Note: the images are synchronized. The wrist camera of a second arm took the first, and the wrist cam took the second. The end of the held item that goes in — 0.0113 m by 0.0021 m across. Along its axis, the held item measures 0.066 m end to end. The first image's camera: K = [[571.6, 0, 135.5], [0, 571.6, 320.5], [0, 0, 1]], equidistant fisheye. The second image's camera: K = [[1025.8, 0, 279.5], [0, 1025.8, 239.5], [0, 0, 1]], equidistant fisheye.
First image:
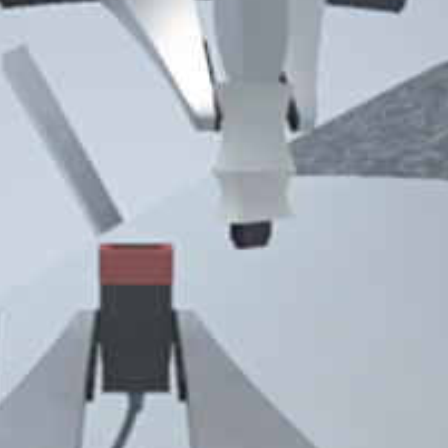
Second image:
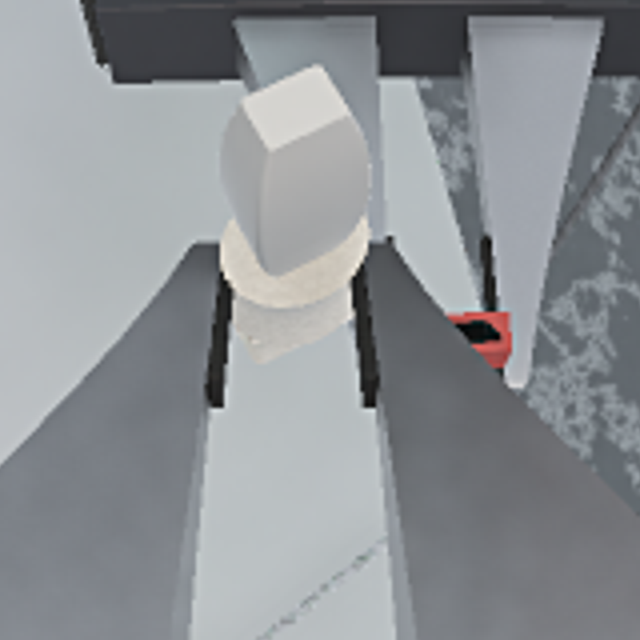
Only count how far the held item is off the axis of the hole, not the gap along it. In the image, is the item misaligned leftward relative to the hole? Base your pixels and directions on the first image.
No
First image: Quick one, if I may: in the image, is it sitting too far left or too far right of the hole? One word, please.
right
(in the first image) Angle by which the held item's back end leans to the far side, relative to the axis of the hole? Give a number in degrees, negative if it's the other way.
4.6
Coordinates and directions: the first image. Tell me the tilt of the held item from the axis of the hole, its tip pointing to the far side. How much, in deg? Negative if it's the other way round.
-4.6
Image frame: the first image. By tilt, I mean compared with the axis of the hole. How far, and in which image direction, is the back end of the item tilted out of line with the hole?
2.4° to the left
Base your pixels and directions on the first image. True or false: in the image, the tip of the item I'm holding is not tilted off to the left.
True
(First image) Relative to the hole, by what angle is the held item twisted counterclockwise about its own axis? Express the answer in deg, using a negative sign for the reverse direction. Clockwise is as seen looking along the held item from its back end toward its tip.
28.1
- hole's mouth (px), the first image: (135, 246)
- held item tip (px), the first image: (253, 247)
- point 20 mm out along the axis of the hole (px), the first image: (135, 150)
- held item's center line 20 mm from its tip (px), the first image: (254, 150)
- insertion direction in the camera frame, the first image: [0.00, 0.92, 0.40]
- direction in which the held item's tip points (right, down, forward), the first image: [0.03, 0.95, 0.32]
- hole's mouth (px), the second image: (459, 332)
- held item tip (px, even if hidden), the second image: (294, 325)
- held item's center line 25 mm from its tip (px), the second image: (294, 267)
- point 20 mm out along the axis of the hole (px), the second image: (477, 276)
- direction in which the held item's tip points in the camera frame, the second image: [0.01, 0.37, 0.93]
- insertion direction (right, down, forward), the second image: [0.04, 0.44, 0.89]
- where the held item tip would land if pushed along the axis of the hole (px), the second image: (294, 326)
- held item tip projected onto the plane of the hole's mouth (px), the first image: (253, 249)
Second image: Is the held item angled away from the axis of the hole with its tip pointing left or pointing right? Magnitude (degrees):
2.5° left
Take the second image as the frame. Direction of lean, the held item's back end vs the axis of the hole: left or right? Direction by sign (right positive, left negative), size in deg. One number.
2.5
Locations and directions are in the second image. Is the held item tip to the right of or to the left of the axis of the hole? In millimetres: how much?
24.4 mm left
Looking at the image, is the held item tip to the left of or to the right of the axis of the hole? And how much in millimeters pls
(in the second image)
24.4 mm left
